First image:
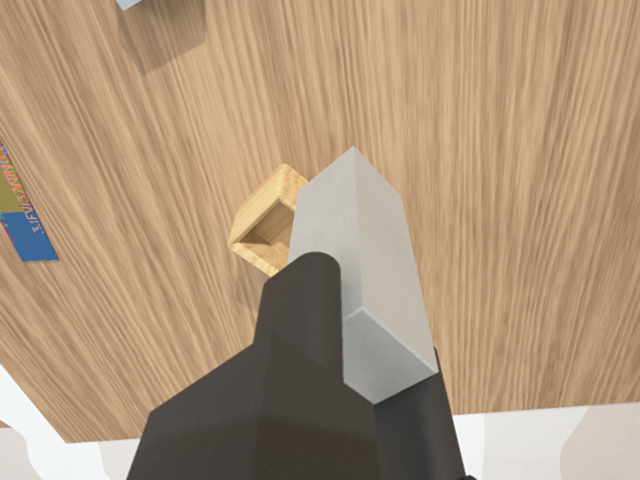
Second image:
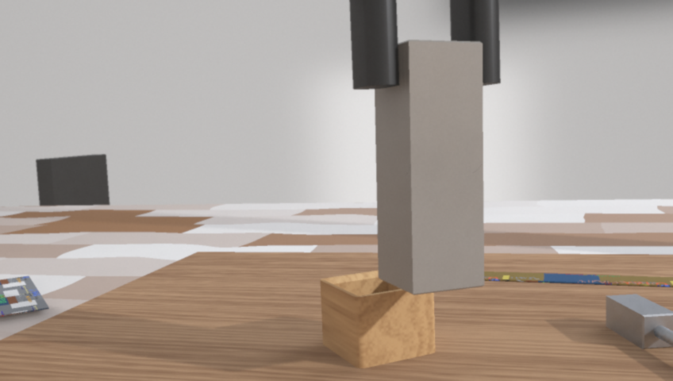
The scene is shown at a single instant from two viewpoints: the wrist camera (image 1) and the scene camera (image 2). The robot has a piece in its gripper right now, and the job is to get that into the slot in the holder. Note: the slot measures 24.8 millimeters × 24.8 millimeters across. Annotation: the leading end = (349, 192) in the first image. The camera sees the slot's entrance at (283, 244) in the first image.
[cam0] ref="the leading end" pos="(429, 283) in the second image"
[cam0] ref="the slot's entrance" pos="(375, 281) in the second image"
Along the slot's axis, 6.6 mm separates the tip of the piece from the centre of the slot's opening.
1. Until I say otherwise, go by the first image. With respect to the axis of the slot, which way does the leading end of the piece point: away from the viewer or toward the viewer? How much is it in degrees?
0 deg

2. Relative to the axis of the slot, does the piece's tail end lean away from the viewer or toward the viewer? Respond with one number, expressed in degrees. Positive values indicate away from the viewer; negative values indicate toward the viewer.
0

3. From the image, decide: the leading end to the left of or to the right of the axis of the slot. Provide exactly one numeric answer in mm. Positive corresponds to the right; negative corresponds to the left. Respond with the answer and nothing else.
22.3

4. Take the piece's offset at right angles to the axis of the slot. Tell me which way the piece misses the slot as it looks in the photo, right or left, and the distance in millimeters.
Right, 22.3 millimeters

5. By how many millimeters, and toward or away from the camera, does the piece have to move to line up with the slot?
27.1 mm away from the camera.

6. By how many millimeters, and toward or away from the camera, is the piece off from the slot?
27.1 mm toward the camera.

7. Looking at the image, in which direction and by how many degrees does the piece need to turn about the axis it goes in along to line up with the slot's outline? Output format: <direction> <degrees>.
counterclockwise 4

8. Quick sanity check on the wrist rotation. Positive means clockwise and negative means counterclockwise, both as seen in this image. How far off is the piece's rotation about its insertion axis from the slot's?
4°

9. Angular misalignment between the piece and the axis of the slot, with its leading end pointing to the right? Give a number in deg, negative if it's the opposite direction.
1
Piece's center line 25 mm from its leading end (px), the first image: (350, 235)
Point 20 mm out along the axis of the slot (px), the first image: (278, 278)
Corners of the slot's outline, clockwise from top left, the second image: (329, 279), (387, 271), (422, 283), (360, 294)
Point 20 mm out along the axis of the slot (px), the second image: (373, 227)
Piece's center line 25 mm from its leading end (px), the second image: (428, 203)
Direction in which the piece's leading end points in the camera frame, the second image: [0.03, 1.00, 0.08]
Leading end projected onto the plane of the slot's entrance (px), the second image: (430, 303)
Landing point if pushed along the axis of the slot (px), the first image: (348, 183)
